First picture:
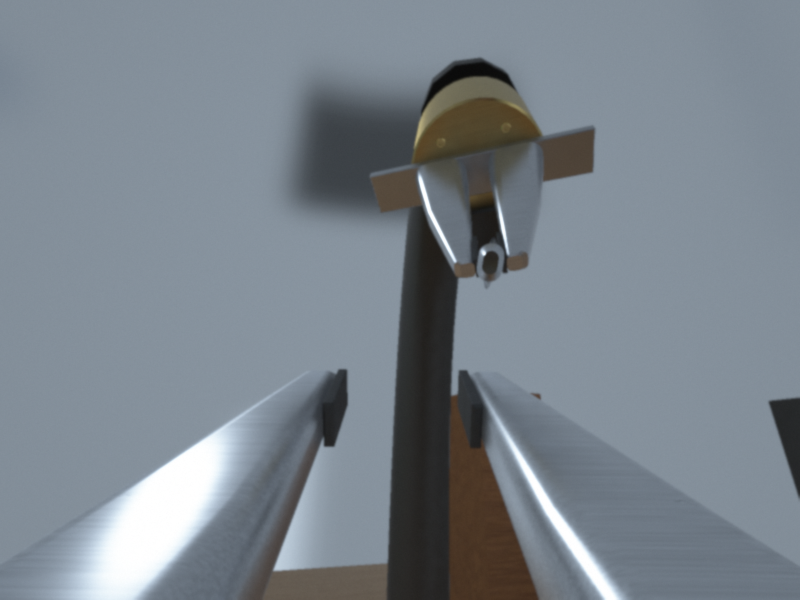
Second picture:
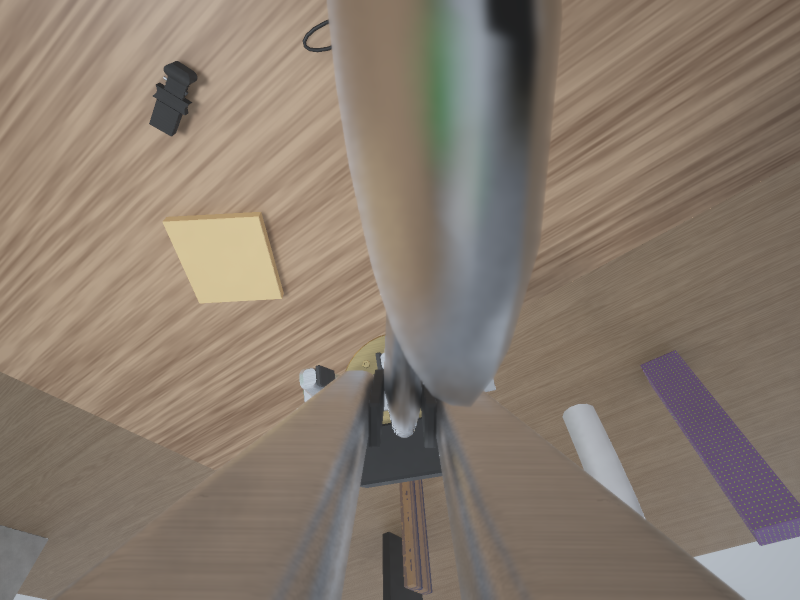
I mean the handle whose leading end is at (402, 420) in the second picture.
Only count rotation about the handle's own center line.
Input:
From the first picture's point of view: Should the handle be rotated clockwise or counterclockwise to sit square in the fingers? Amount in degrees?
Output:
counterclockwise, 16 degrees
